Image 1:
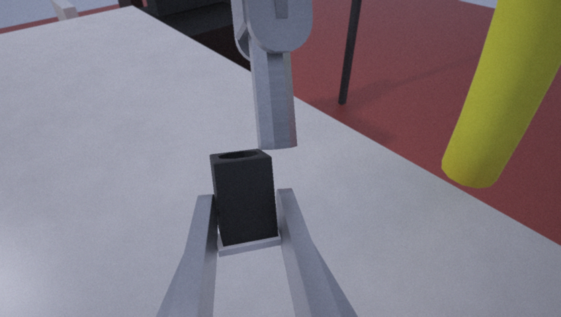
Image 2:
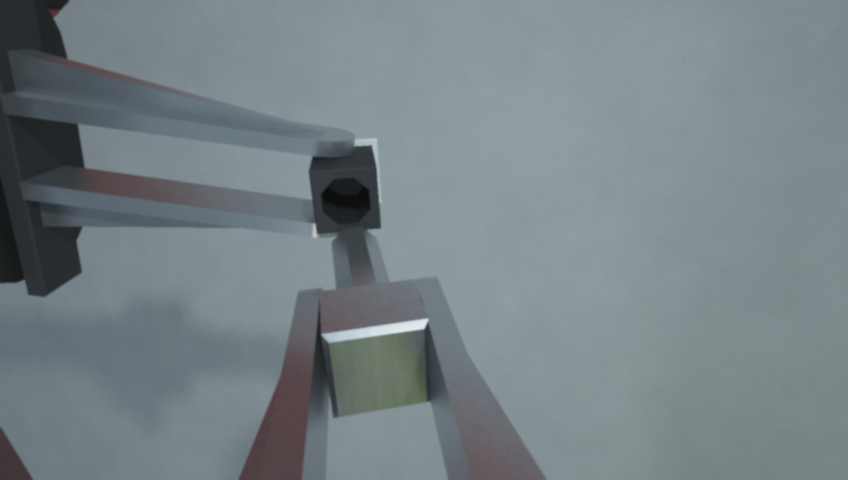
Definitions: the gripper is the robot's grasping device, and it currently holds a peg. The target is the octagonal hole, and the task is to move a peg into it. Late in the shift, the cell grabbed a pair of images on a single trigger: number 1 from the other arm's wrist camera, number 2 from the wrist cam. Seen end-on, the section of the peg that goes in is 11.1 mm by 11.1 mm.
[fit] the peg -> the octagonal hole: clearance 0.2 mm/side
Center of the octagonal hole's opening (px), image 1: (238, 154)
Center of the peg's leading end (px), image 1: (277, 147)
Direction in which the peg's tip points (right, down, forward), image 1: [0.09, 0.99, 0.12]
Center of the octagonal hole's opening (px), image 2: (346, 201)
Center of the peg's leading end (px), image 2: (354, 248)
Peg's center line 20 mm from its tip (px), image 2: (362, 286)
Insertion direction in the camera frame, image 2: [-0.13, -0.39, 0.91]
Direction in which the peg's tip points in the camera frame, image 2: [-0.19, -0.39, 0.90]
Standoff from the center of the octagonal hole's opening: 0.5 mm
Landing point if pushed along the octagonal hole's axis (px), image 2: (354, 247)
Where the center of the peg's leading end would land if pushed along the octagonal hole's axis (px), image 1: (277, 149)

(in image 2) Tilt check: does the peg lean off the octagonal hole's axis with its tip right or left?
Left

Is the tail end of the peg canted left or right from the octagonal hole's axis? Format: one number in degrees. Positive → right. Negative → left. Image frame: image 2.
3.8

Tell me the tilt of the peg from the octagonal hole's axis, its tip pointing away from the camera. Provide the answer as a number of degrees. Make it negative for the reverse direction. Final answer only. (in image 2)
-0.5

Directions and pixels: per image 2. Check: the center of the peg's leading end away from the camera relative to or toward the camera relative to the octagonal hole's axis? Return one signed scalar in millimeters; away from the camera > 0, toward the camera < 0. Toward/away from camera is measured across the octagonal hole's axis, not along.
12.1

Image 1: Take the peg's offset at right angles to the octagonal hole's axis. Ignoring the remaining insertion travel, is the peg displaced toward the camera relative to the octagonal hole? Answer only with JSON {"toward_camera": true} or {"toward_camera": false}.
{"toward_camera": false}

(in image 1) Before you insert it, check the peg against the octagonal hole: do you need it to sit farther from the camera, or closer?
Closer

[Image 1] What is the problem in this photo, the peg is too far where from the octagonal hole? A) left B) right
B

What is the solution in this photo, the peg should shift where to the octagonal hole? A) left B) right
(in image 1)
A
